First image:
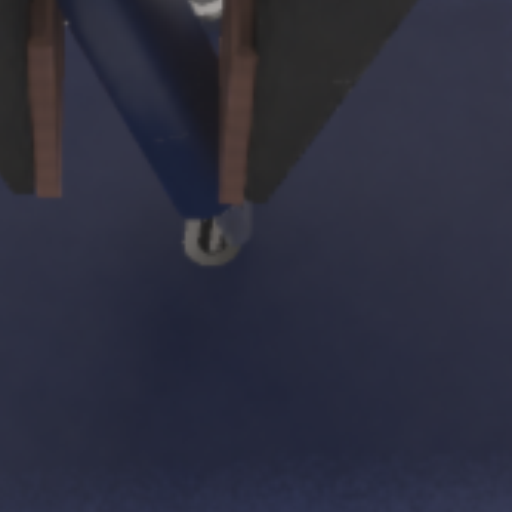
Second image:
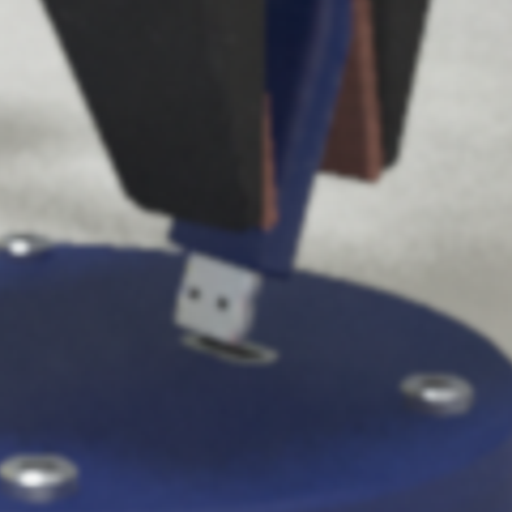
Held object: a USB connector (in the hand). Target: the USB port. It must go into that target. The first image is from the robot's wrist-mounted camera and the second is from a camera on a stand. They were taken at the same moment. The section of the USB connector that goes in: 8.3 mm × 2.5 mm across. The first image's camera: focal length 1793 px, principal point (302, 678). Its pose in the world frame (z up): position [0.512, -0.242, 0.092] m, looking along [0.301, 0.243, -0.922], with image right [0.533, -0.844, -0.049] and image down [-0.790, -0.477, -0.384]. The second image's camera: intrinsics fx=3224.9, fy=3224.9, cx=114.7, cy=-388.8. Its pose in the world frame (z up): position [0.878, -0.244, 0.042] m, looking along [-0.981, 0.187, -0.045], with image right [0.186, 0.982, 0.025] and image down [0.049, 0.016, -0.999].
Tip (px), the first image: (238, 210)
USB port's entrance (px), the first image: (216, 215)
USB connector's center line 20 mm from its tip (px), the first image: (152, 51)
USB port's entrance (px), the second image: (229, 348)
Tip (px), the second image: (208, 335)
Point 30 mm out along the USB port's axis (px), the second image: (237, 27)
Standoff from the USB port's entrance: 1.4 mm
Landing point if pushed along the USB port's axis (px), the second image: (208, 350)
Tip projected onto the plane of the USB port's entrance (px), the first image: (240, 220)
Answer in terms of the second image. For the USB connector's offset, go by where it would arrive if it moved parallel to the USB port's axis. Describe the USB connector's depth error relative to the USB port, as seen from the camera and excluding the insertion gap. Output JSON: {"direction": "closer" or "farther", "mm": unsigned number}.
{"direction": "closer", "mm": 1.1}
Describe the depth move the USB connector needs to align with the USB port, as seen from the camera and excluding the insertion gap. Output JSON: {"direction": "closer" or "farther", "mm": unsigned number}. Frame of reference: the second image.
{"direction": "farther", "mm": 1.1}
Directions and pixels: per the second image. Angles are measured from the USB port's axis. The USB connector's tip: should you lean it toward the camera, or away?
away
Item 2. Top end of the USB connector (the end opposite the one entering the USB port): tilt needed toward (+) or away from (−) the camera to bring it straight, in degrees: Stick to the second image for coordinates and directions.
9.4°
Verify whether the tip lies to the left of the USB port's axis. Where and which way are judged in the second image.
Yes
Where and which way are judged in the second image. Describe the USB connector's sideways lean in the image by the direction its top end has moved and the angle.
Right, 12.6°
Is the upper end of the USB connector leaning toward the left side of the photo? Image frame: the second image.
No
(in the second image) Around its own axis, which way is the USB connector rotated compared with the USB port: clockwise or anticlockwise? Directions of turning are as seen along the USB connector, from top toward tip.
Anticlockwise
